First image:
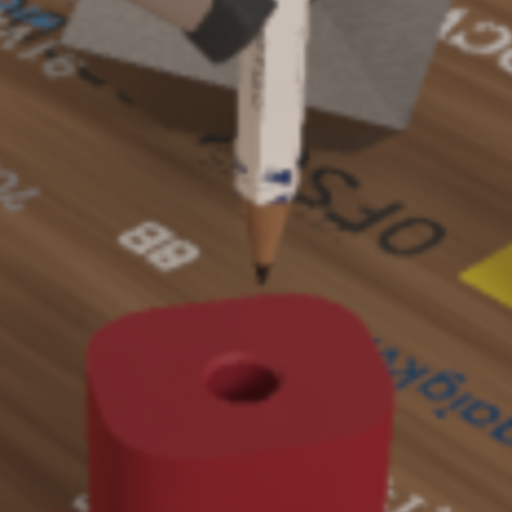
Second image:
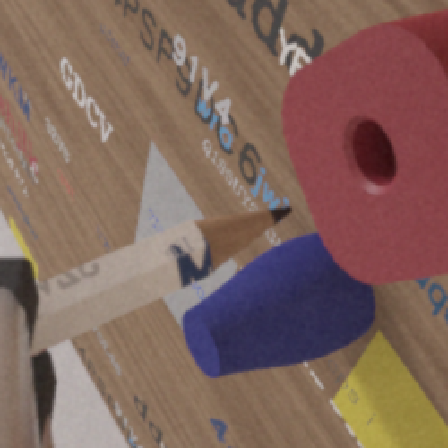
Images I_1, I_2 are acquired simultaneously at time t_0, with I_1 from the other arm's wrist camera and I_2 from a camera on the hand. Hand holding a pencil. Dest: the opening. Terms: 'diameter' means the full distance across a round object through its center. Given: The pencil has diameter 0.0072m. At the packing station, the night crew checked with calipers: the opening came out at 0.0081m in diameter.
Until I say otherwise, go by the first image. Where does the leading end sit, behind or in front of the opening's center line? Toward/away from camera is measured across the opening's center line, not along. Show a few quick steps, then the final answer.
The first image: leading end at (261, 282), opening at (243, 377)
The second image: leading end at (290, 209), opening at (369, 155)
Let g be the gap along the axis, d the offset away from the first image's camera, and s the offset to the right in the first image
s ≈ 1.8 mm
In the first image it looks 10.7 mm out along the axis: 0.79 g + 0.61 d = 10.7
In the second image it looks 2.8 mm across the axis (down is positive): 0.97 d - 0.24 s = 2.8
Solving: g = 11.0 mm, d = 3.3 mm
=> Behind
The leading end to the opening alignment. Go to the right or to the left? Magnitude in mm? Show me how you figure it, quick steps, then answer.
Leading end at (261, 282), opening at (243, 377)
Gap along the axis ≈ 11.0 mm
Pushed straight in, it lands at (259, 360)
Its miss has a component of 15.5 px to the right
Scale that way ≈ 8.61 px/mm
Offset = 15.5 / 8.61 = 1.8 mm
=> 1.8 mm left
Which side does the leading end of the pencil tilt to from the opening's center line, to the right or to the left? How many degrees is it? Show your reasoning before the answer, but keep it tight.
Leading end at (261, 282)
30 mm back along its center line: (273, 46)
If it were straight, that would be at (269, 51)
The difference has a component of 3.6 px to the right
At about 9.31 px/mm, that's 3.6 / 9.31 = 0.4 mm
Its rear end leans asin(0.4 / 30) = 1° that way, so its leading end points to the left
=> 1 deg left
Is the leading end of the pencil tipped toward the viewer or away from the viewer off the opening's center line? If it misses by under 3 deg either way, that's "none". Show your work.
If it were straight, the pencil would be seen about 55° from end-on
It's seen about 57° from end-on
Its rear end leans 57 - 55 = 2° away from the viewer, so its leading end points toward the viewer
=> none
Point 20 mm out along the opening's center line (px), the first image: (247, 232)
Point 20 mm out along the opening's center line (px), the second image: (224, 206)
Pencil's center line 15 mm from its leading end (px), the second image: (176, 257)
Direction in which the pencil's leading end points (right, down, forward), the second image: [0.84, -0.40, 0.37]
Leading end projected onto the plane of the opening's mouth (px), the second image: (364, 181)
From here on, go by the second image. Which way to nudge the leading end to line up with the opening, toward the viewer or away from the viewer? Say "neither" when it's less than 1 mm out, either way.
Toward
